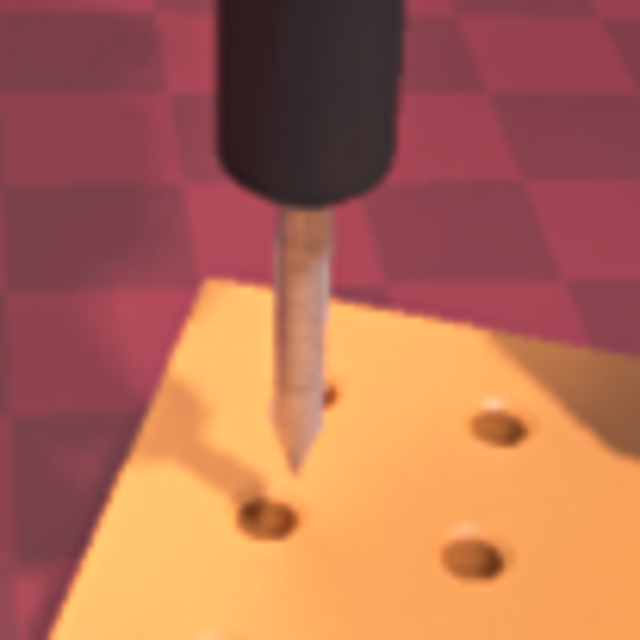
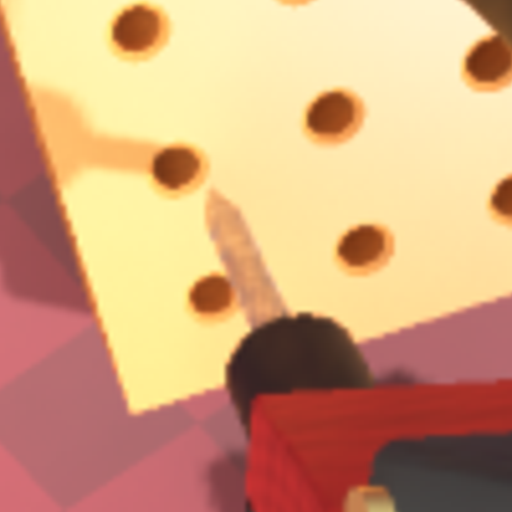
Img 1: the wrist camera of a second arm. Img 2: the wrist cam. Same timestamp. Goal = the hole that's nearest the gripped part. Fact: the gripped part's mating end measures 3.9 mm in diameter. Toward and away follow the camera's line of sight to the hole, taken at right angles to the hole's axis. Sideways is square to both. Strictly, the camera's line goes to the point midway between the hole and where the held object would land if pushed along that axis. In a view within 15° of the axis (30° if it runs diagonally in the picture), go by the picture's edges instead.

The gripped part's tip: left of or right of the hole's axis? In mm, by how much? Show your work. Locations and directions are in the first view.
Tip at (295, 474), hole at (267, 512)
Gap along the axis ≈ 5.2 mm
Pushed straight in, it lands at (291, 522)
Its miss has a component of 24.6 px right
Scale that way ≈ 12.49 px/mm
Offset = 24.6 / 12.49 = 2.0 mm
Answer: 2.0 mm right
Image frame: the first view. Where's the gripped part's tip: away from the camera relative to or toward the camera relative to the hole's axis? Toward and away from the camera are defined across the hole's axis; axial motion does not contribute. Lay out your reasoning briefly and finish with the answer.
The first view: tip at (295, 474), hole at (267, 512)
The second view: tip at (209, 190), hole at (177, 170)
Let g be the gap along the axis, d the offset away from the first view's camera, and s the offset to the right in the first view
s ≈ 2.0 mm
In the first view it looks 3.1 mm out along the axis: 0.73 g + 0.68 d - 0.01 s = 3.1
In the second view it looks 3.4 mm out along the axis: 0.48 g - 0.88 d + 0.03 s = 3.4
Solving: g = 5.2 mm, d = -1.0 mm
Answer: Toward
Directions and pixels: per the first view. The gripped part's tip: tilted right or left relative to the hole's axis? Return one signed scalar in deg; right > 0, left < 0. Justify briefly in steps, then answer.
Tip at (295, 474)
30 mm back along its center line: (305, 167)
If it were straight, that would be at (326, 146)
The difference has a component of 19.2 px left
At about 14.79 px/mm, that's 19.2 / 14.79 = 1.3 mm
Its tail end leans asin(1.3 / 30) = 2° that way, so its tip points right
Answer: 2
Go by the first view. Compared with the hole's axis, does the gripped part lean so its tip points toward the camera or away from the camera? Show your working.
Tip at (295, 474)
30 mm back along its center line: (305, 167)
If it were straight, that would be at (326, 146)
The difference has a component of 21.0 px toward the camera
At about 7.88 px/mm, that's 21.0 / 7.88 = 2.7 mm
Its tail end leans asin(2.7 / 30) = 5° that way, so its tip points away from the camera
Answer: Away
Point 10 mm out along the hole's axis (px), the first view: (275, 417)
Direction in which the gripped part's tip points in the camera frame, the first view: [-0.06, 0.71, 0.70]
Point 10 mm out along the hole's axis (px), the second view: (199, 211)
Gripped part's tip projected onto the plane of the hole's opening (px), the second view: (198, 169)
